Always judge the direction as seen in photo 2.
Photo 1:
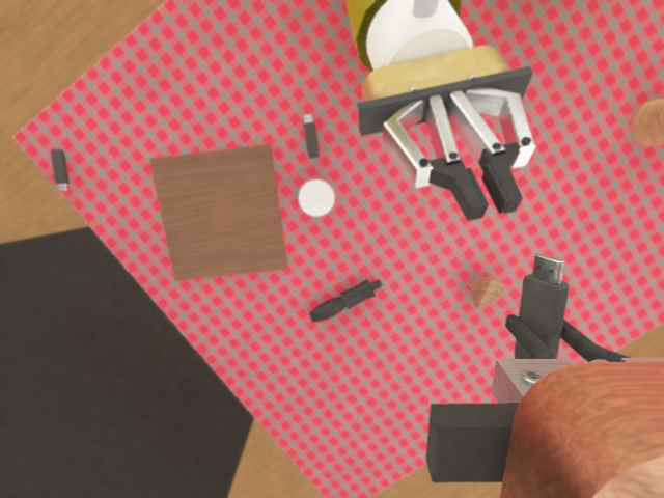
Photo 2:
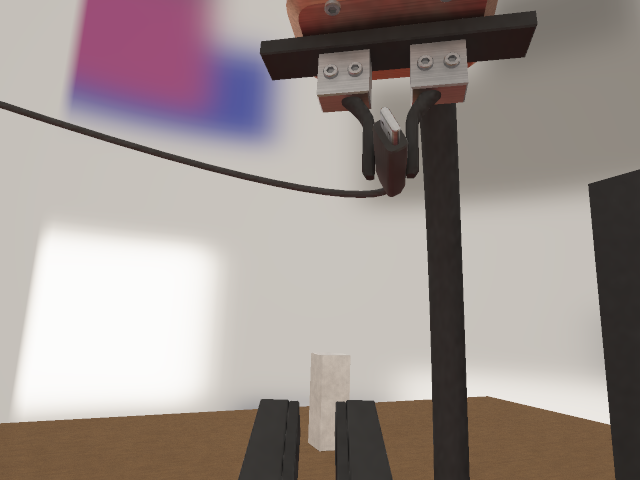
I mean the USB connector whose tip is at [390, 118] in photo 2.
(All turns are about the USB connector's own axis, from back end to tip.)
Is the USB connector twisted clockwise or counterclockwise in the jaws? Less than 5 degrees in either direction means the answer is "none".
counterclockwise
